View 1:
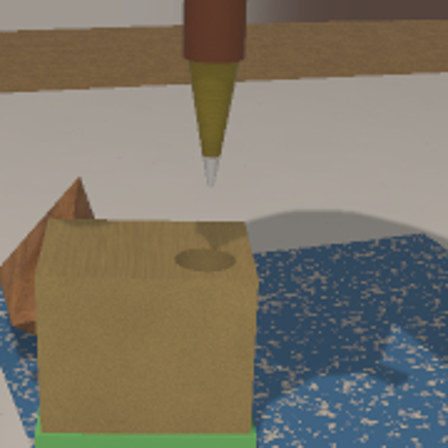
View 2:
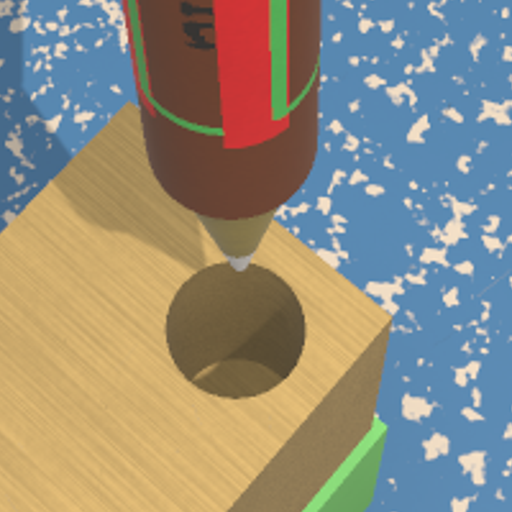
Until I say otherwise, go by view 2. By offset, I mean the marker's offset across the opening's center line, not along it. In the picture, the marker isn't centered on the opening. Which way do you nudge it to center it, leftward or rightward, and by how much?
Leftward, 0.7 mm
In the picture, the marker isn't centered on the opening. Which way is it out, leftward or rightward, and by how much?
Rightward, 0.7 mm
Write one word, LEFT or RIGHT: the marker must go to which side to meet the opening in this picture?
LEFT
